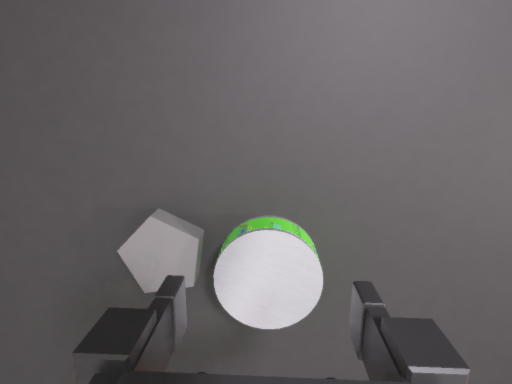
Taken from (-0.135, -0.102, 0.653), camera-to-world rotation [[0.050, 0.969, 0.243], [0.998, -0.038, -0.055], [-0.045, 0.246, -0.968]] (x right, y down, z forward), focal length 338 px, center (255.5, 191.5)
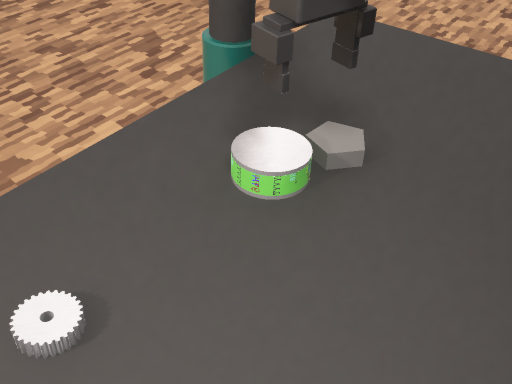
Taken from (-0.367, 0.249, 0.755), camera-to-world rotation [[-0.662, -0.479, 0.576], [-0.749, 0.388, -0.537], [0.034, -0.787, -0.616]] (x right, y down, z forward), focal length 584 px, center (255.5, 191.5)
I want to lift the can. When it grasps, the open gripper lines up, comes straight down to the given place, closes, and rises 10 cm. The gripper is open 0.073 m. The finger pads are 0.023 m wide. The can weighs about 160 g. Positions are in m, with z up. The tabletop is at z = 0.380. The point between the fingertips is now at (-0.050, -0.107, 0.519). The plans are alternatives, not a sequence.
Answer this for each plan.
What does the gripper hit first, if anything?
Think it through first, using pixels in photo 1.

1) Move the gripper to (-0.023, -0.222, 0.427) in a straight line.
Path of the gripper's tip: (267, 304) to (116, 269)
Height above the table: 0.139 m to 0.047 m
Nothing is in the way.
Answer: Nothing

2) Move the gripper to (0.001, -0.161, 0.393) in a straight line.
Path of the gripper's tip: (267, 304) to (208, 274)
Height above the table: 0.139 m to 0.013 m
After 0.121 m, a finger hits the can at (262, 264).
Answer: The can

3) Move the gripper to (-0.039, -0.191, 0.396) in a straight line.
Path of the gripper's tip: (267, 304) to (167, 233)
Height above the table: 0.139 m to 0.016 m
After 0.127 m, a finger hits the can at (224, 255).
Answer: The can
